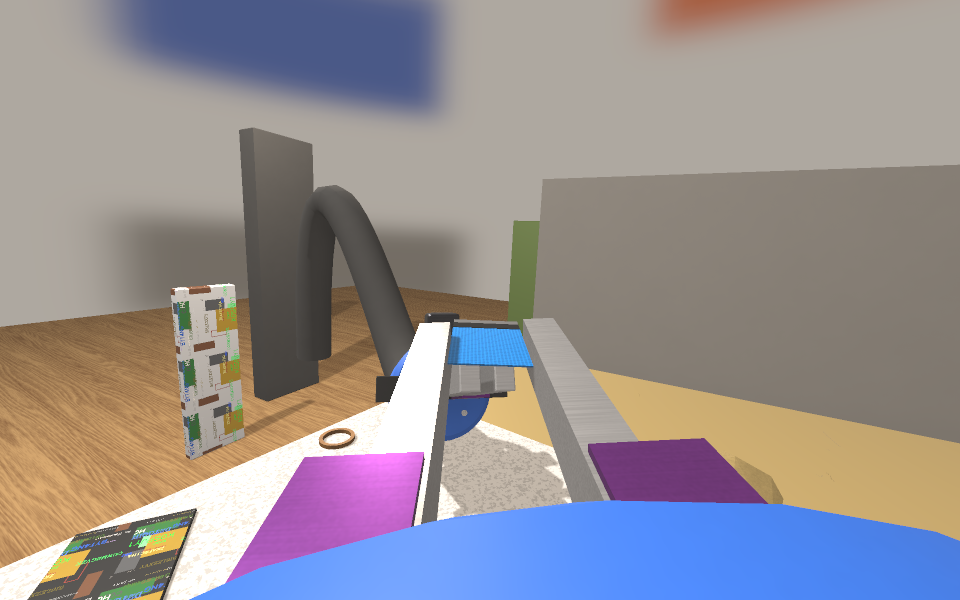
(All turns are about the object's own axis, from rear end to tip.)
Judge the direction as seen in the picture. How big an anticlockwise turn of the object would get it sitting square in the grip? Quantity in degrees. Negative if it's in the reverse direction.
5
